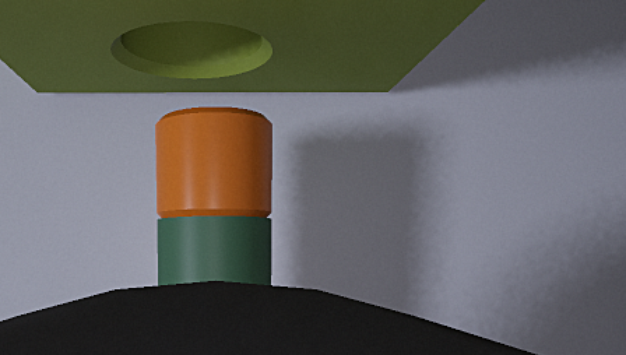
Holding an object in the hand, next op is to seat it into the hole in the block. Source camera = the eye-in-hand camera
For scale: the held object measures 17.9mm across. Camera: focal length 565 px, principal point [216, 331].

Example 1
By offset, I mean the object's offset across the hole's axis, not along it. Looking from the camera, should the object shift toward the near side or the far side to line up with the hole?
Far side
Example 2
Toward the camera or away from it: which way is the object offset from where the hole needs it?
Toward
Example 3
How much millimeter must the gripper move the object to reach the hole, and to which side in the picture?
3 mm to the left
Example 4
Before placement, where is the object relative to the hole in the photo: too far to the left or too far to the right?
It's too far to the right.
